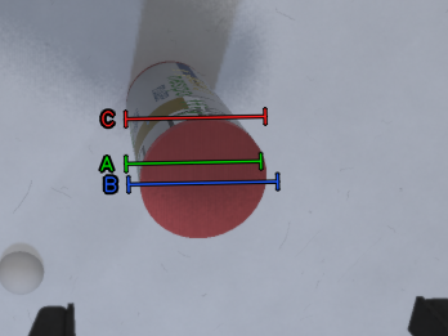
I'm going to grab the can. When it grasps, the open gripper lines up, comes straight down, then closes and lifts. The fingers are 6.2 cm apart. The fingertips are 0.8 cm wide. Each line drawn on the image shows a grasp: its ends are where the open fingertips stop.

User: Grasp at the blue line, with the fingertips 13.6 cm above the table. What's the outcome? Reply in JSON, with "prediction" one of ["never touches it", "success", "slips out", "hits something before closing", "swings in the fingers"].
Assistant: {"prediction": "never touches it"}
